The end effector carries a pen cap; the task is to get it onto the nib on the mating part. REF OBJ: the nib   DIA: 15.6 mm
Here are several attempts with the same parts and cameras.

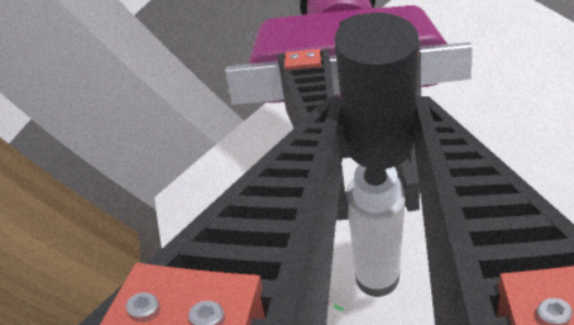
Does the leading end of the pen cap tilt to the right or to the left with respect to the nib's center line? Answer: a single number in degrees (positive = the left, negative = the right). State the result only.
-1
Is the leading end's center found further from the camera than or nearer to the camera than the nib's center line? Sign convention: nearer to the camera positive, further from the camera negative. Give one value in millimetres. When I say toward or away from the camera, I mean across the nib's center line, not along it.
1
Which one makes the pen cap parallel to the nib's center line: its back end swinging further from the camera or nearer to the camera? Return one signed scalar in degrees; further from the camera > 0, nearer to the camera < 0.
-2
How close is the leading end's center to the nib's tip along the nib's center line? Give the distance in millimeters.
12 mm

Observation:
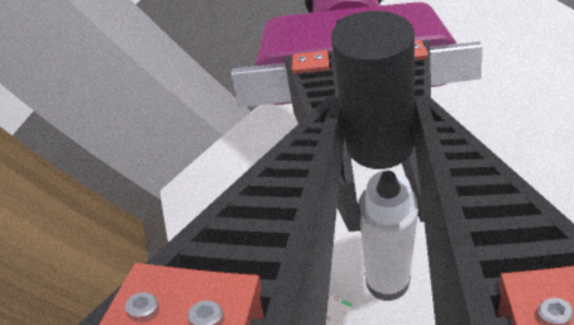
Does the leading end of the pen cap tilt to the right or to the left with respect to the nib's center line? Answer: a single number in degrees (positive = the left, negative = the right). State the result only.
-2
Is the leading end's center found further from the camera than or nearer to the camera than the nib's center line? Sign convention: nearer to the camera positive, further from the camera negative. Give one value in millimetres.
-4
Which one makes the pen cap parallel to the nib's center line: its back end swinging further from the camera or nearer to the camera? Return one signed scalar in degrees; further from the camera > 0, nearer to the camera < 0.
-6
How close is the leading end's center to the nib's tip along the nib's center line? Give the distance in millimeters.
12 mm

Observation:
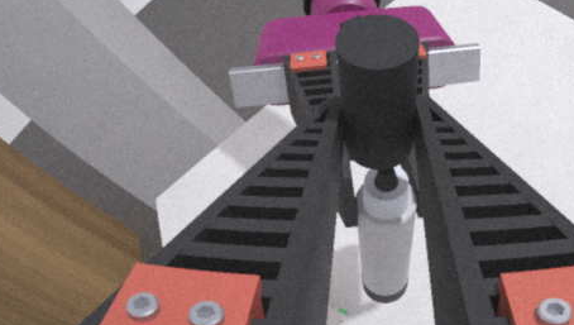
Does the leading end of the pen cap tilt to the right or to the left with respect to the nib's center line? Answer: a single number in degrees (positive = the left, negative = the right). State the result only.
0
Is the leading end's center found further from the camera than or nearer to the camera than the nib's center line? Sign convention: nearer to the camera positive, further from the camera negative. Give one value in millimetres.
-3
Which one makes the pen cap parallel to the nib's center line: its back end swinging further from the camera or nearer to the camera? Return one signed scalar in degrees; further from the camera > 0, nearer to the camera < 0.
0
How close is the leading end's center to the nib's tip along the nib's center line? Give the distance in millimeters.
9 mm

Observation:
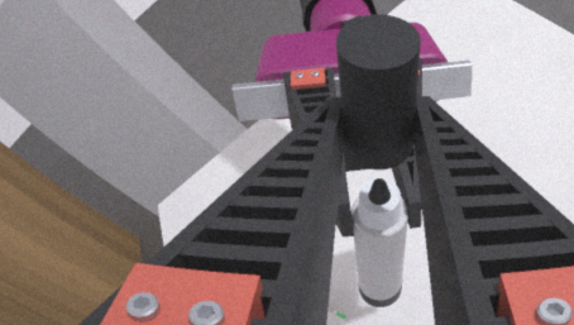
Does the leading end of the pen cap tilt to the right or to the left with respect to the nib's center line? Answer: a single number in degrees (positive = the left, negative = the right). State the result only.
0
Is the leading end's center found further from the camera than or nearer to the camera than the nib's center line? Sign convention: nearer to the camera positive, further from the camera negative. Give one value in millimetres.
0
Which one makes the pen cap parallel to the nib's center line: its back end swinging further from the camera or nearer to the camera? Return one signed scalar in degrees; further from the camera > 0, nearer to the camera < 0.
1
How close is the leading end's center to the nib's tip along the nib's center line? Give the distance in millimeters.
23 mm

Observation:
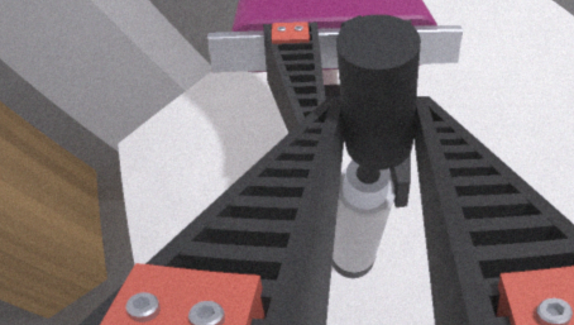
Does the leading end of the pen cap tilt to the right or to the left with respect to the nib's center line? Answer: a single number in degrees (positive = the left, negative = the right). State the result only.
-7
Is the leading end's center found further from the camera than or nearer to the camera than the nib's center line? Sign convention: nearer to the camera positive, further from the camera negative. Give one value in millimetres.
-2
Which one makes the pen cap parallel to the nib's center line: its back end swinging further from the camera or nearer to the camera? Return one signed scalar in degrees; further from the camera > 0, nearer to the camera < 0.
-5
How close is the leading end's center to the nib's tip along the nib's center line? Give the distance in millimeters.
9 mm
